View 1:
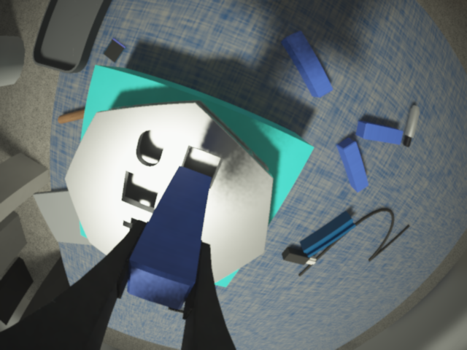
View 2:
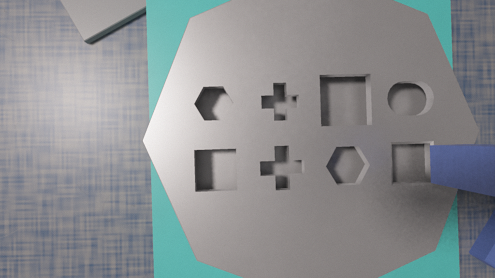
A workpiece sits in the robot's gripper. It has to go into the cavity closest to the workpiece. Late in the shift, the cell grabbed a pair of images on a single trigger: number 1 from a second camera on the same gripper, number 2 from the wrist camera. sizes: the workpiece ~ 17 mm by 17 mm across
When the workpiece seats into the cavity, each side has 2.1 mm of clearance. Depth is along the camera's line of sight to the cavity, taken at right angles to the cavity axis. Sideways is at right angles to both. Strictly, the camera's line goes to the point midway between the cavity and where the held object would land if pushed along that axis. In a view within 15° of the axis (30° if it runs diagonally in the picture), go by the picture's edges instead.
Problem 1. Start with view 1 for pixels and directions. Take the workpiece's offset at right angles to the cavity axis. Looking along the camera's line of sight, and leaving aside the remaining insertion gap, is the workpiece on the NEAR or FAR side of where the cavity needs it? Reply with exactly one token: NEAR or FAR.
NEAR
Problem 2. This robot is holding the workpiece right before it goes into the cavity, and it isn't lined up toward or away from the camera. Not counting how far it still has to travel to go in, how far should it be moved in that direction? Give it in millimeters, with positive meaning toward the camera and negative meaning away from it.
-1.5 mm
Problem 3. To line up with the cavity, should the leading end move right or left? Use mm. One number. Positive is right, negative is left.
1.8
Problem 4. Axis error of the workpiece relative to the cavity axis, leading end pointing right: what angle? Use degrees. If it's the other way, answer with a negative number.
0
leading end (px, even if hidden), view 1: [190, 184]
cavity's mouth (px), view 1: [199, 167]
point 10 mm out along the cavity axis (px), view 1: [197, 174]
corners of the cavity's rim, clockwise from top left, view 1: [189, 147], [221, 159], [209, 187], [179, 176]
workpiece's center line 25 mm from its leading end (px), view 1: [180, 212]
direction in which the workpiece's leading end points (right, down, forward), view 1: [-0.02, -0.41, 0.91]
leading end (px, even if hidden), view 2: [447, 163]
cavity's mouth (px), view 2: [412, 163]
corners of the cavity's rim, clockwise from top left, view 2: [392, 144], [431, 143], [432, 182], [393, 184]
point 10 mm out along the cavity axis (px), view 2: [422, 164]
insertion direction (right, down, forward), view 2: [-0.04, 0.01, 1.00]
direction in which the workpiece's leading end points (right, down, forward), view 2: [-0.04, 0.01, 1.00]
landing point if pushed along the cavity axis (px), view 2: [415, 159]
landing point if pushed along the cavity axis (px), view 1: [197, 164]
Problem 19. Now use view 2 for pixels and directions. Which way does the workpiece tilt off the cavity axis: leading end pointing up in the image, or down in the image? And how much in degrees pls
0°
